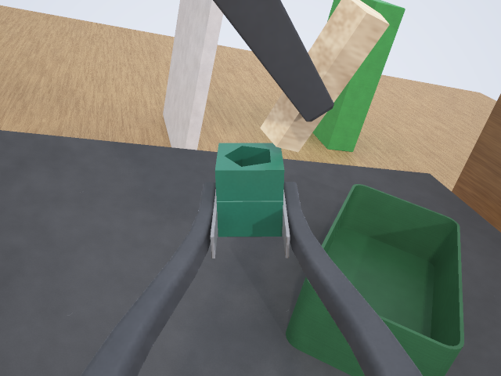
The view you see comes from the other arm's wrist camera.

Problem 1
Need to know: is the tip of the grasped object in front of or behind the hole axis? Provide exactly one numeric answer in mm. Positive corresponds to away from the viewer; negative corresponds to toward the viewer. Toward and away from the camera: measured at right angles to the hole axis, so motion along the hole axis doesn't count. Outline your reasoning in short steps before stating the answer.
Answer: Tip at [280, 137], hole at [249, 155]
Gap along the axis ≈ 3.8 mm
Pushed straight in, it lands at [280, 148]
Its miss has a component of 7.7 px away from the viewer
Scale that way ≈ 1.35 px/mm
Offset = 7.7 / 1.35 = 5.7 mm
Answer: 5.7
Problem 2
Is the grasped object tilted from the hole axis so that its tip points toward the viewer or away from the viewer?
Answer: away
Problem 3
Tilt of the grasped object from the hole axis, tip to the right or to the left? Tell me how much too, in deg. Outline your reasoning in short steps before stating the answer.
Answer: Tip at [280, 137]
30 mm back along its center line: [335, 56]
If it were straight, that would be at [283, 39]
The difference has a component of 51.7 px to the right
At about 3.54 px/mm, that's 51.7 / 3.54 = 14.6 mm
Its tail end leans asin(14.6 / 30) = 29° that way, so its tip points to the left
Answer: left, 29°
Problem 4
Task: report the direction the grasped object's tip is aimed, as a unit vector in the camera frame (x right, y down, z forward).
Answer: [-0.48, 0.70, 0.52]
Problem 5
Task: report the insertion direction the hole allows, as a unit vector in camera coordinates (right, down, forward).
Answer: [0.00, 0.87, 0.49]
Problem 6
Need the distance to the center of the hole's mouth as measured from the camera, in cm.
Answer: 14.3 cm
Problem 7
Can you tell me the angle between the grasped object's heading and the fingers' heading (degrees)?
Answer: 62°
